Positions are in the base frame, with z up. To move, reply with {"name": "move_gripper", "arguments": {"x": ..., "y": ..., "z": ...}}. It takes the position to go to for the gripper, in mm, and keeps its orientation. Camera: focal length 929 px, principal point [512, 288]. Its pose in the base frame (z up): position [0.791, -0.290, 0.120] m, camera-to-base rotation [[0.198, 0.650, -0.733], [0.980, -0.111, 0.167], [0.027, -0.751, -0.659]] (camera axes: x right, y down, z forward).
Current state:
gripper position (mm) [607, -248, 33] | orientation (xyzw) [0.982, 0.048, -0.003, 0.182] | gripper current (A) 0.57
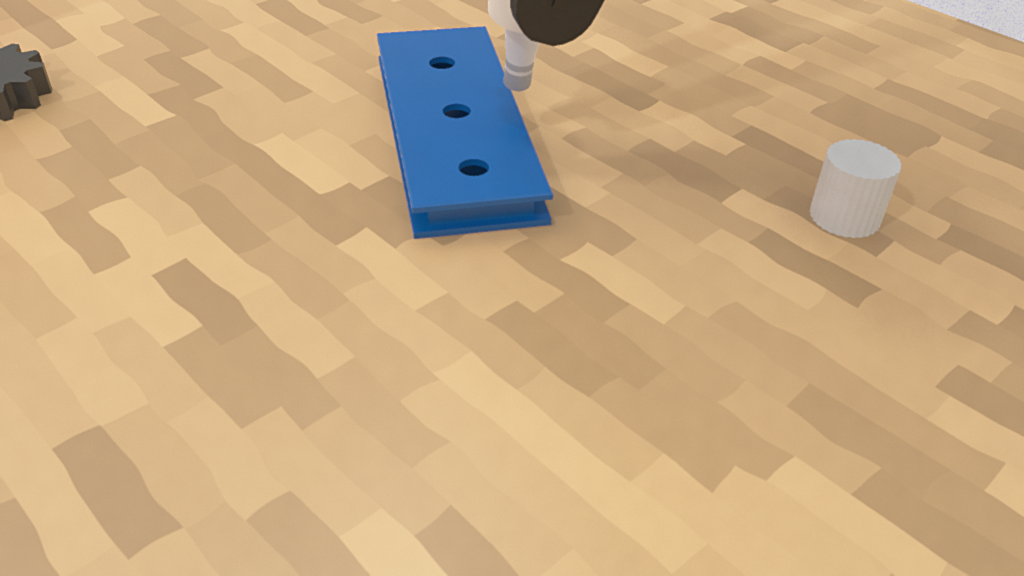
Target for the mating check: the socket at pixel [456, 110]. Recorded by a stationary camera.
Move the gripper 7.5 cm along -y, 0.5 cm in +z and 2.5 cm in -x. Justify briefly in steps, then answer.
Now at [607, -248, 33]
Move by [-25, -75, 5]
x: 607 - 25 = 582
y: -248 - 75 = -323
z: 33 + 5 = 38
=> {"name": "move_gripper", "arguments": {"x": 582, "y": -323, "z": 38}}
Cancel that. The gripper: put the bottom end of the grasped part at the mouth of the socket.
{"name": "move_gripper", "arguments": {"x": 608, "y": -262, "z": 27}}
